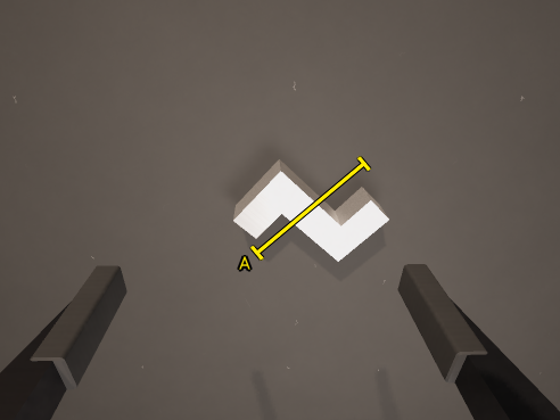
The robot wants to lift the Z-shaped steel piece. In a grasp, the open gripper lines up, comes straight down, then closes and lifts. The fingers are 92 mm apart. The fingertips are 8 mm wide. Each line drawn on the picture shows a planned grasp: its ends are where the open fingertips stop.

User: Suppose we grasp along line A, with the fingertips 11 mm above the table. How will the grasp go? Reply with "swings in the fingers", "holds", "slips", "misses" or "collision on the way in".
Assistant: holds
